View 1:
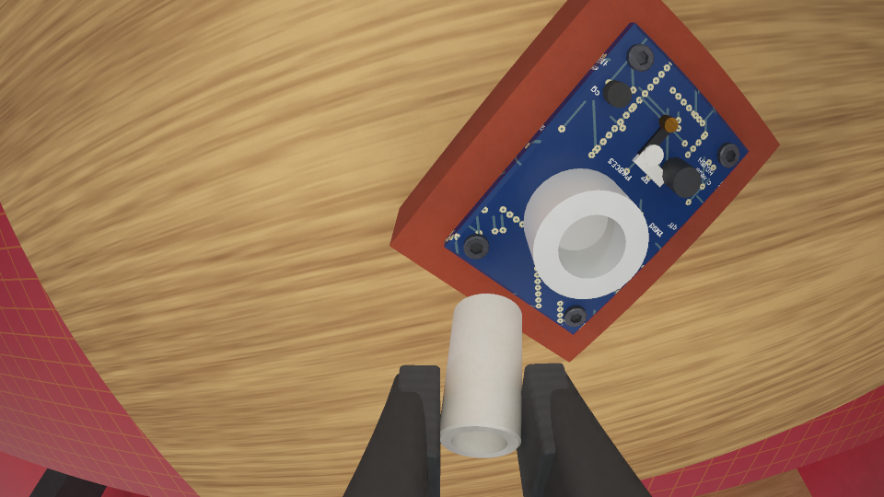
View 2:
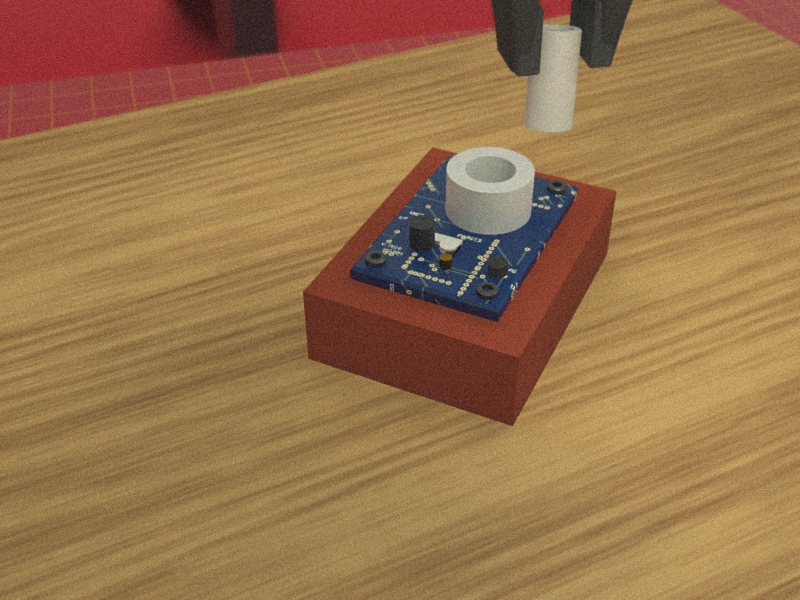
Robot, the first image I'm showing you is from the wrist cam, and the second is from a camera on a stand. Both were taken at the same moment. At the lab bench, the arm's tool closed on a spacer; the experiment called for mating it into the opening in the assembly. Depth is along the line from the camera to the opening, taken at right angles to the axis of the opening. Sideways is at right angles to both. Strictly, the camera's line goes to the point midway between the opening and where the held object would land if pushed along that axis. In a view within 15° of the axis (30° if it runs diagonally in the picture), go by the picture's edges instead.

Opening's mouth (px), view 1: (592, 247)
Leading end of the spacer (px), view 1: (487, 316)
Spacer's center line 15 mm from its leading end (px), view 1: (484, 375)
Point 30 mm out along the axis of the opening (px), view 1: (639, 333)
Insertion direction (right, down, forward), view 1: [0.02, -0.46, 0.89]
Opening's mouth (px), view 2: (490, 169)
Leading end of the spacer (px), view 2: (547, 126)
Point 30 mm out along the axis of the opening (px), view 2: (496, 76)
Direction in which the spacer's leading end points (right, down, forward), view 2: [-0.03, 0.92, 0.39]
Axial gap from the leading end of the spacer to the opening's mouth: 3.8 mm
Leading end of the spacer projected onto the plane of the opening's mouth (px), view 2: (546, 137)
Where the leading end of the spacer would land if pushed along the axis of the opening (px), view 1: (486, 306)

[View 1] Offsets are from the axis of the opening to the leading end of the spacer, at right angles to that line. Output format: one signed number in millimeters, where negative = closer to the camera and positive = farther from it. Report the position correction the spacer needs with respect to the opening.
-6.1

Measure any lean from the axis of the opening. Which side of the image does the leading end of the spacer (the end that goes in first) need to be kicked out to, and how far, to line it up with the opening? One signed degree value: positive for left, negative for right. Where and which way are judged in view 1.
10°

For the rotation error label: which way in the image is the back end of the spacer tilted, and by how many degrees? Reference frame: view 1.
Left, 10°

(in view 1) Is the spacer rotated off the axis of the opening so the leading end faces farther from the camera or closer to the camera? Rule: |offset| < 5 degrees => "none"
Closer

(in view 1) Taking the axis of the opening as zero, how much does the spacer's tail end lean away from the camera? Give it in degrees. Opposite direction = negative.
12

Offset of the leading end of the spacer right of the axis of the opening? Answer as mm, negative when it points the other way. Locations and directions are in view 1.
-25.9

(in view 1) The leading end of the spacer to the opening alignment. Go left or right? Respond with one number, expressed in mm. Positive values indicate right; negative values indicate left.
25.9

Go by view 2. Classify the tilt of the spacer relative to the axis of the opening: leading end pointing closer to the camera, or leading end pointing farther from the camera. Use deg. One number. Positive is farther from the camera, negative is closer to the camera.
-16

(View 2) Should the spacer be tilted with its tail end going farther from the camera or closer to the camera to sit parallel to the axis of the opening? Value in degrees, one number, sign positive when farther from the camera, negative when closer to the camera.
-16
